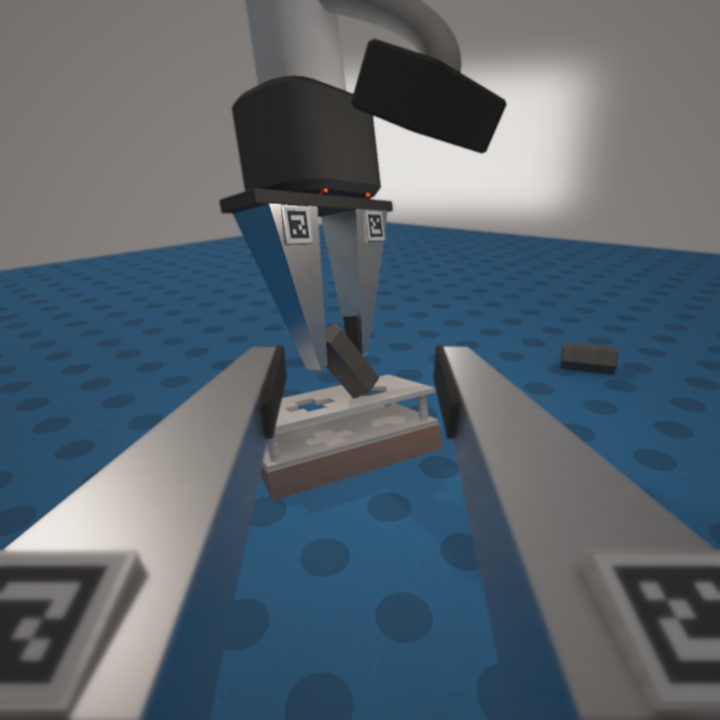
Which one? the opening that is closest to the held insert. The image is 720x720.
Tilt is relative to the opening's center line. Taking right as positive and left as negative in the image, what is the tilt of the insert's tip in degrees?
28°
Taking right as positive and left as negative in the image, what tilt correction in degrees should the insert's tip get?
-28°
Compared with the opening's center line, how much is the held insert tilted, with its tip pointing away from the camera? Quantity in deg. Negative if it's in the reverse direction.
20
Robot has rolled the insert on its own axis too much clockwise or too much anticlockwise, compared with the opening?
anticlockwise
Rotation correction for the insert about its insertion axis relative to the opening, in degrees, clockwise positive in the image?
+18
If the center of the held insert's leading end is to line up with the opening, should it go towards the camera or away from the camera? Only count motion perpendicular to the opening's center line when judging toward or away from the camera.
Away
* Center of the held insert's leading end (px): (364, 385)
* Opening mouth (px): (369, 390)
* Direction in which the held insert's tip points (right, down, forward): [0.56, 0.71, 0.43]
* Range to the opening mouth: 27.6 cm
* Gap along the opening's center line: 5.9 mm
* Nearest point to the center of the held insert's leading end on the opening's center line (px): (368, 381)
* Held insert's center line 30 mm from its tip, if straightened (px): (357, 332)
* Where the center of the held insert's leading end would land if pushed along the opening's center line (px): (365, 395)
